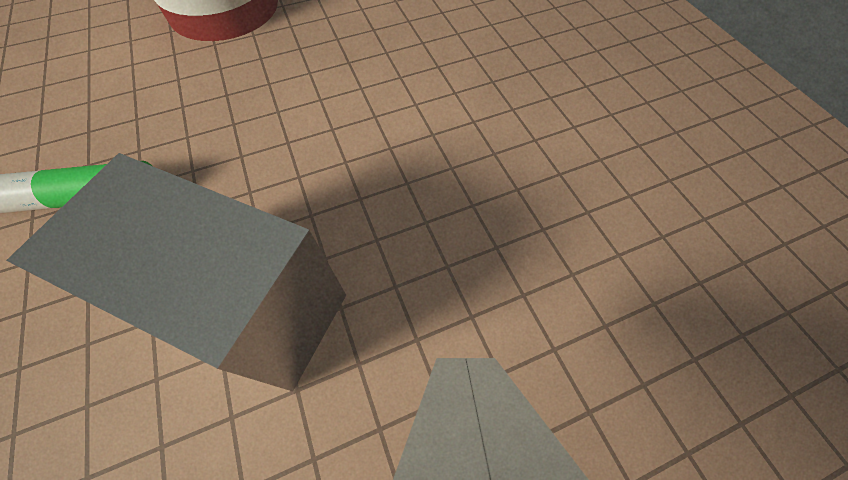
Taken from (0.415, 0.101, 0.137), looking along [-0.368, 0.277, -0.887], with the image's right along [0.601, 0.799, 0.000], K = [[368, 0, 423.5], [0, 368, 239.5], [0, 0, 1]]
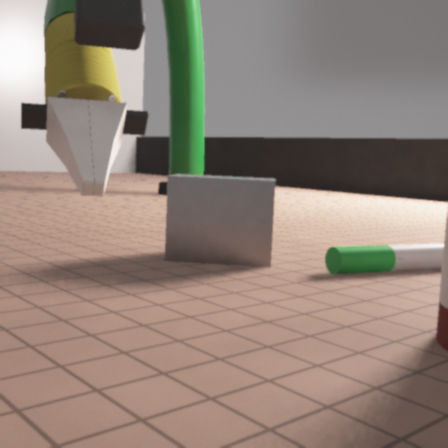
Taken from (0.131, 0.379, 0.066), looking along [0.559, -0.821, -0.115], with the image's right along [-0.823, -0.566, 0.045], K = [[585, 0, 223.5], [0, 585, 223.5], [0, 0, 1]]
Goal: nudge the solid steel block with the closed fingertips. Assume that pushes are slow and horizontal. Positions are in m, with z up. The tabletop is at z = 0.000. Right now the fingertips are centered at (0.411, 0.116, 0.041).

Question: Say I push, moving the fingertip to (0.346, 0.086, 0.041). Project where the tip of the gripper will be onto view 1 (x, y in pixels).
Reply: (240, 250)

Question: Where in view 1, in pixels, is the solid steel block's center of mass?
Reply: (212, 281)

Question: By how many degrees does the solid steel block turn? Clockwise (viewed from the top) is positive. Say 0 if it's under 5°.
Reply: -11

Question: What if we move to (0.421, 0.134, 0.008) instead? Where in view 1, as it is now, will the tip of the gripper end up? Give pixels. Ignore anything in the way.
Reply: (514, 379)

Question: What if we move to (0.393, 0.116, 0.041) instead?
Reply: (420, 318)

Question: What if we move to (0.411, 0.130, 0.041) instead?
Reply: (505, 341)

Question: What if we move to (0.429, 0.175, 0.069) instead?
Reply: (750, 246)

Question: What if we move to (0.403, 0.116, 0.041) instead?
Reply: (443, 348)

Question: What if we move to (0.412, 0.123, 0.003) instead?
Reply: (469, 379)
